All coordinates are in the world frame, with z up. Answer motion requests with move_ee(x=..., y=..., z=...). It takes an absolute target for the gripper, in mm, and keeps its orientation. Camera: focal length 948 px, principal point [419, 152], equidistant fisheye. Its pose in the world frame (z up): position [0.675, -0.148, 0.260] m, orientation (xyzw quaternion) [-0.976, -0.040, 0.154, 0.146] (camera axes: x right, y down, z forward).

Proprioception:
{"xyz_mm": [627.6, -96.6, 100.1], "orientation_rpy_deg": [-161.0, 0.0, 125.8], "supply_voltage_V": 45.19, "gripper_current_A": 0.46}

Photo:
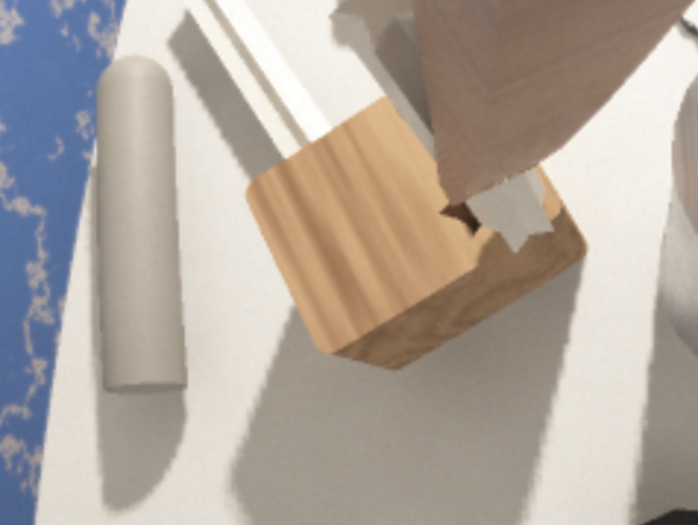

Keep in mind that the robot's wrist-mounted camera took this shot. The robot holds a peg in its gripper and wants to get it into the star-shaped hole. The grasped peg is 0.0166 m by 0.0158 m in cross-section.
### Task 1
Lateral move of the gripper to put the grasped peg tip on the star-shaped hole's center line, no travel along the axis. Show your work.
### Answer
Now at [627.6, -96.6, 100.1]
Move by [-11.7, 3.2, 0.0]
x: 627.6 - 11.7 = 615.9
y: -96.6 + 3.2 = -93.4
z: 100.1 + 0.0 = 100.1
Answer: move_ee(x=615.9, y=-93.4, z=100.1)
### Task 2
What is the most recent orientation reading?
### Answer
[-161.0, 0.0, 125.8]
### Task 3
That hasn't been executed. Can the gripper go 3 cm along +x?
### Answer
move_ee(x=657.6, y=-96.6, z=100.1)
